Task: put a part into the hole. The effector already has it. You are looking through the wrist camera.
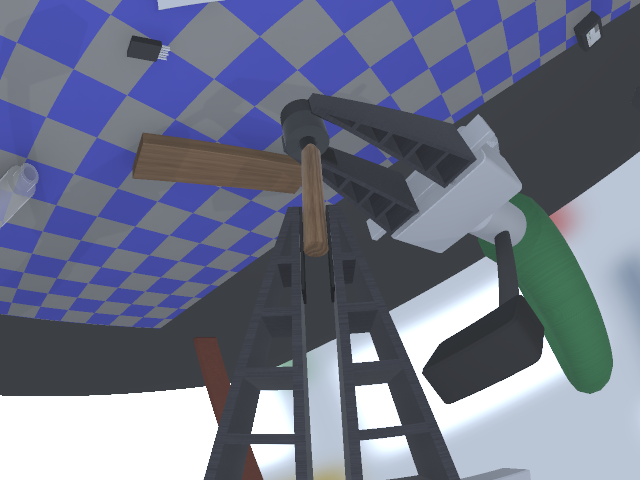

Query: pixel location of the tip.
(310, 147)

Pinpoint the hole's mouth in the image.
(307, 143)

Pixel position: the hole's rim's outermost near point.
(305, 136)

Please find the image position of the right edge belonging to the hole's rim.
(316, 141)

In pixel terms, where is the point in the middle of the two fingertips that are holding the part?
(314, 216)

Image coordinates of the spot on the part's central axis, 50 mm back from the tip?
(314, 226)

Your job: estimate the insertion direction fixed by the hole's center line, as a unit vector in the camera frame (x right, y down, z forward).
[-0.18, -0.80, 0.57]

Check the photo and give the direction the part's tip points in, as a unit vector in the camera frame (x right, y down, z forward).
[-0.05, -0.76, 0.65]

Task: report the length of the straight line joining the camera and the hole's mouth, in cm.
17.3 cm

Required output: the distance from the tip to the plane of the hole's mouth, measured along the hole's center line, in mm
7 mm

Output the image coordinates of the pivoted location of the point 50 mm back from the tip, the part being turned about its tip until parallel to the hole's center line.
(332, 232)

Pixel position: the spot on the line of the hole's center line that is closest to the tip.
(310, 152)

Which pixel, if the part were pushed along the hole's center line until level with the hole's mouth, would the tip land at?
(307, 138)

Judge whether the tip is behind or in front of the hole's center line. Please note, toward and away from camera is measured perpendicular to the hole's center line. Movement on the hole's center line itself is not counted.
in front

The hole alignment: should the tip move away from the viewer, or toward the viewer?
away

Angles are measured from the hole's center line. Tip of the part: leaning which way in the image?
Right

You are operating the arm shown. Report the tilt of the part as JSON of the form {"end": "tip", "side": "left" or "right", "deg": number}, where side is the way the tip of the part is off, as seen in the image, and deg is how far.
{"end": "tip", "side": "right", "deg": 7}

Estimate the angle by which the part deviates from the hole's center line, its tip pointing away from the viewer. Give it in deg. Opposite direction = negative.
7

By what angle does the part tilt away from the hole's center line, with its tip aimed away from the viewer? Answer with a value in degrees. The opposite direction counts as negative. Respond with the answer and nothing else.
7

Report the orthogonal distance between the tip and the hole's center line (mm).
3 mm
